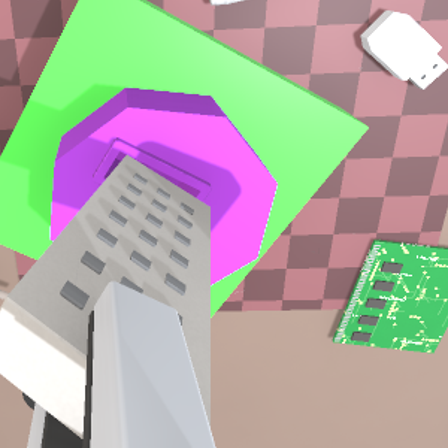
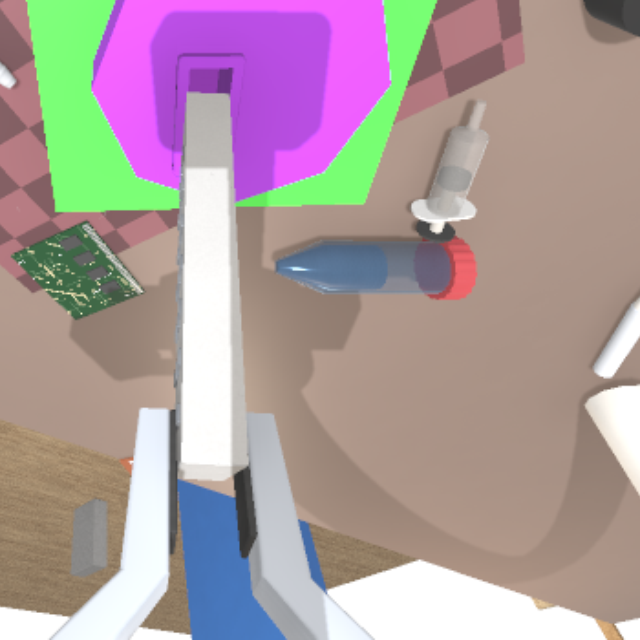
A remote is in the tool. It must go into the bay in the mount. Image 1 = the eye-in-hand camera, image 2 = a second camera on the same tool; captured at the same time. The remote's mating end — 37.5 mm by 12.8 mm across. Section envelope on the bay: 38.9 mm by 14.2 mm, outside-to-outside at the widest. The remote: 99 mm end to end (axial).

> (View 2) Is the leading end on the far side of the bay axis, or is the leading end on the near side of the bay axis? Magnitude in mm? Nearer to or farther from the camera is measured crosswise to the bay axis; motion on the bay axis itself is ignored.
Near side, 1.6 mm
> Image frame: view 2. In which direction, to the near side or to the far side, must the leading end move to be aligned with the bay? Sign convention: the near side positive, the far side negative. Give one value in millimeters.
-1.6
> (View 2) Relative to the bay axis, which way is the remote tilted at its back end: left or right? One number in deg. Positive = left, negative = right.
11
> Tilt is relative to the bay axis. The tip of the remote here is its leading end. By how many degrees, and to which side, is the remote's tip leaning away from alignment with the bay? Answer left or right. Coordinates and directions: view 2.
11 degrees, right
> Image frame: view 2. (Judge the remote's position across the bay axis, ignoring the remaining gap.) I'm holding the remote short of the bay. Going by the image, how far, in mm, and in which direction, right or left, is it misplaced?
2.5 mm, left
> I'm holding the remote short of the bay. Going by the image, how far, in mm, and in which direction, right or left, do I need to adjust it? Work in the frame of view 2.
2.5 mm, right
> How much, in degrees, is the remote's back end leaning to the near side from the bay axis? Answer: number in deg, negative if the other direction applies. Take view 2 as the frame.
-16
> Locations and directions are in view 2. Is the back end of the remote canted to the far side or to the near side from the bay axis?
Far side
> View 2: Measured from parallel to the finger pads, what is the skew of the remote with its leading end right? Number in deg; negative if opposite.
1
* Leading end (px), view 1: [159, 193]
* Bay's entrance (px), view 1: [152, 184]
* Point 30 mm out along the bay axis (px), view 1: [159, 231]
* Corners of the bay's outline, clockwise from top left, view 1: [119, 151], [200, 191], [183, 216], [103, 178]
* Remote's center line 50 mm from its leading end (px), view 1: [137, 252]
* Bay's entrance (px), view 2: [206, 121]
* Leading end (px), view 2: [202, 133]
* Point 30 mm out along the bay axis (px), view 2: [221, 170]
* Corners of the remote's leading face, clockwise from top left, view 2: [186, 91], [229, 93], [215, 168], [180, 167]
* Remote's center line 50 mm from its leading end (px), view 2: [203, 271]
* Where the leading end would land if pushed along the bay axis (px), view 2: [198, 119]
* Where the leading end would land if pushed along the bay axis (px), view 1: [157, 180]
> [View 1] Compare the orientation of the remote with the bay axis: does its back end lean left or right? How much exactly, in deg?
Left, 10°
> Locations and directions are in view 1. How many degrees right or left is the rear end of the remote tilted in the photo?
10° left.
